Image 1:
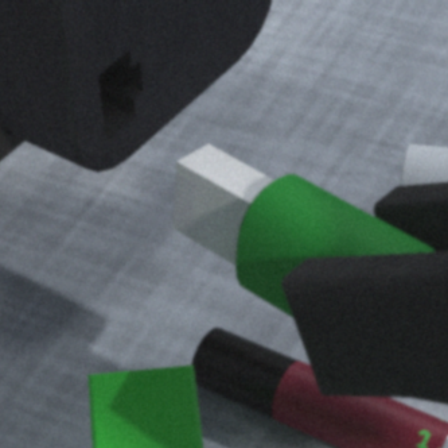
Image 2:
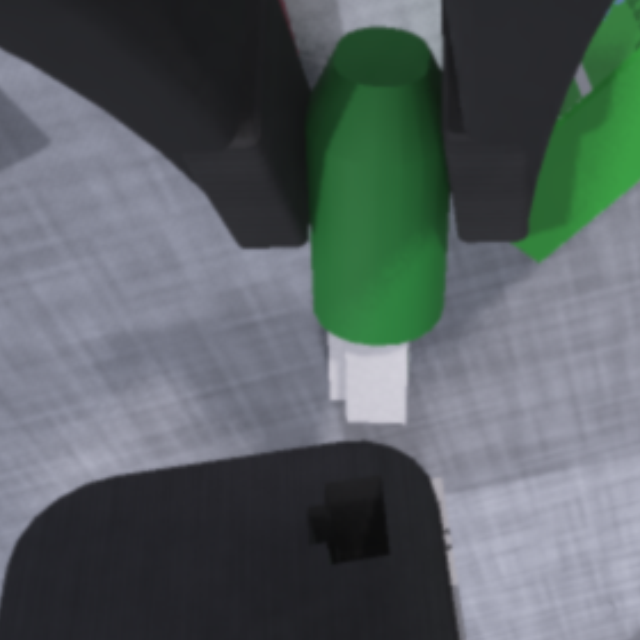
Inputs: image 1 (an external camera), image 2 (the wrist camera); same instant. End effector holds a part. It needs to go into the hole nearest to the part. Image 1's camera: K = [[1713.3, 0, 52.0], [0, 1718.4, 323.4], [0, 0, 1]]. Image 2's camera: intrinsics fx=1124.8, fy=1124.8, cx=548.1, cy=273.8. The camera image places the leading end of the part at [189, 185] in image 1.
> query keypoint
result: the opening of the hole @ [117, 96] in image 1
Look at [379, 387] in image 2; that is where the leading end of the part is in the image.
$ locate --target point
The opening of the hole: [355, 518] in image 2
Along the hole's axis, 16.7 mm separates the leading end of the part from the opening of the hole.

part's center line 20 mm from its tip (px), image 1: [295, 246]
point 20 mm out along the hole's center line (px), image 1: [227, 143]
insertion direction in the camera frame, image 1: [-0.76, -0.40, 0.51]
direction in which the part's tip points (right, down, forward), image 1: [-0.69, -0.46, 0.56]
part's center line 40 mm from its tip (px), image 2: [382, 97]
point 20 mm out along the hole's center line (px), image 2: [334, 410]
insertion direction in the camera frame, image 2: [0.01, 0.75, 0.67]
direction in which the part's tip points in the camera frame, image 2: [-0.10, 0.76, 0.64]
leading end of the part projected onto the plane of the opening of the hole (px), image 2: [393, 475]
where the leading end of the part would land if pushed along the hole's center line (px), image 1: [98, 145]
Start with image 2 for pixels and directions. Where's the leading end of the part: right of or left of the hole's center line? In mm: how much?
right, 5.5 mm
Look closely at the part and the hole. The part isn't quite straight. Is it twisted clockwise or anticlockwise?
clockwise
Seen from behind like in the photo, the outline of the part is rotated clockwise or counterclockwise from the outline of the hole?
clockwise
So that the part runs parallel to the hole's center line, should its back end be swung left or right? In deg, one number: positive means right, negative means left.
-7
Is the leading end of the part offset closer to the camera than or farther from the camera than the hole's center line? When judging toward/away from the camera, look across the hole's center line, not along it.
farther
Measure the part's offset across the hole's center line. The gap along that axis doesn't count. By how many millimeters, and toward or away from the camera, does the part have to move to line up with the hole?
5.3 mm toward the camera.
